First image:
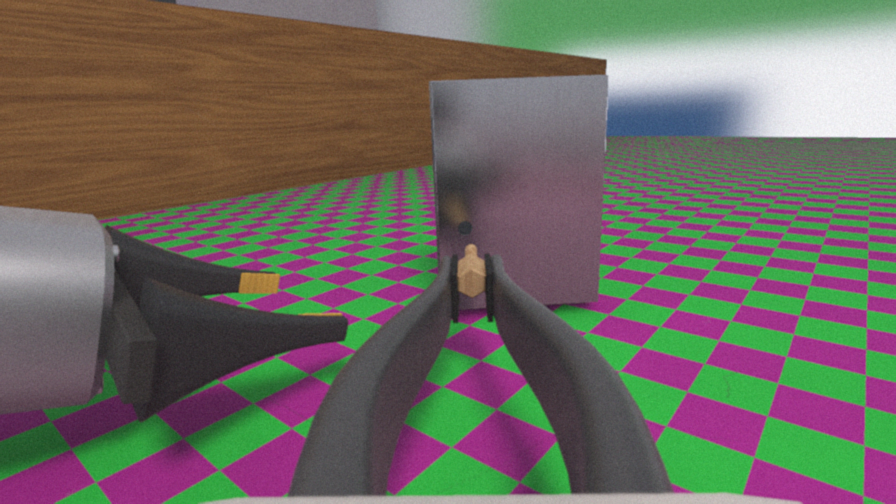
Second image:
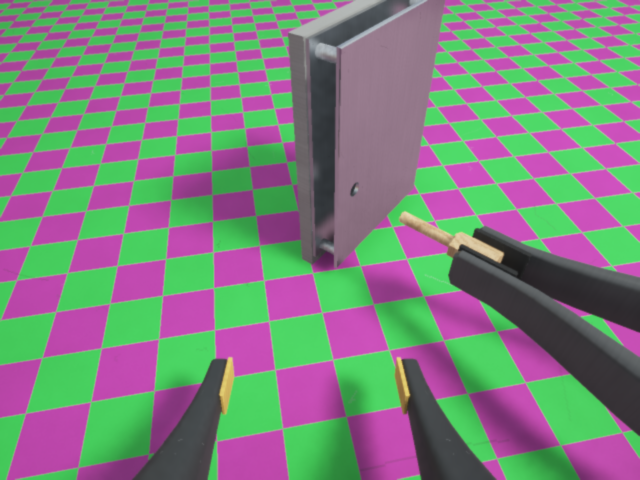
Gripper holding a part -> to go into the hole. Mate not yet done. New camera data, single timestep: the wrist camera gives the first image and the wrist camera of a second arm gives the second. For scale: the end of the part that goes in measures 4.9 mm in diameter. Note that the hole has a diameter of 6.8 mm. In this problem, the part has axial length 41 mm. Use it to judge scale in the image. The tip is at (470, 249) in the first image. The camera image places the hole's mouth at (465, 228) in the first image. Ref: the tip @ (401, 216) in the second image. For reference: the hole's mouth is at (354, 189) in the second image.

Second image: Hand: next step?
Tilt the part's tail end 3° toward the top of the picture and 3° further from the camera, pivoting on its tip. Move the part 2.3 mm toward the top of the picture and 3.0 mm nearer to the camera. Then slide it straight in.
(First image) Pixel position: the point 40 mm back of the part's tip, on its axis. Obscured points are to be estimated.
(471, 282)
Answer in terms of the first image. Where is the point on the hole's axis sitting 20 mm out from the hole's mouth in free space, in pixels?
(468, 239)
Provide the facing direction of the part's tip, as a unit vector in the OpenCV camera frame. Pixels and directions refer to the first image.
[0.03, -0.27, 0.96]
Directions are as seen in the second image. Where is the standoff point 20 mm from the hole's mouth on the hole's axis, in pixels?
(395, 207)
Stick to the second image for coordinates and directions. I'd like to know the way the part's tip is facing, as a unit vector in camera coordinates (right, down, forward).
[-0.74, -0.45, 0.50]
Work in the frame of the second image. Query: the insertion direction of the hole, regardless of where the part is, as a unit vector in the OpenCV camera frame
[-0.79, -0.41, 0.45]
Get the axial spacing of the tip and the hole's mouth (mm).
23.3 mm
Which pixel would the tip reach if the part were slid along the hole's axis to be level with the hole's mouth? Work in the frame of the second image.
(355, 195)
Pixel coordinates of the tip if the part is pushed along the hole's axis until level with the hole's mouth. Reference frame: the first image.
(466, 236)
